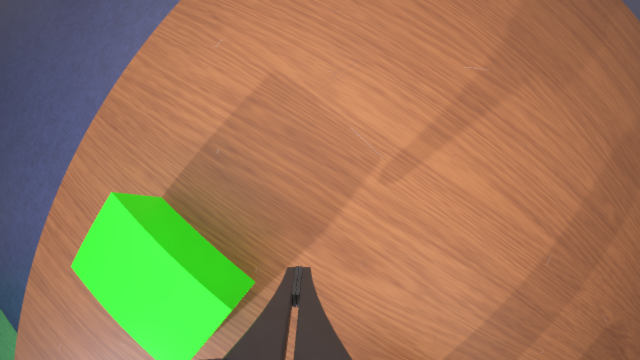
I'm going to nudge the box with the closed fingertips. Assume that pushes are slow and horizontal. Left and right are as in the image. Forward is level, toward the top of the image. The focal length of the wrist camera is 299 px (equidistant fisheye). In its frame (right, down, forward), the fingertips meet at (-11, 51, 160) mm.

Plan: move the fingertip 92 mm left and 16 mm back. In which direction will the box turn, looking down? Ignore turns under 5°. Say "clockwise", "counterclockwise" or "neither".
clockwise
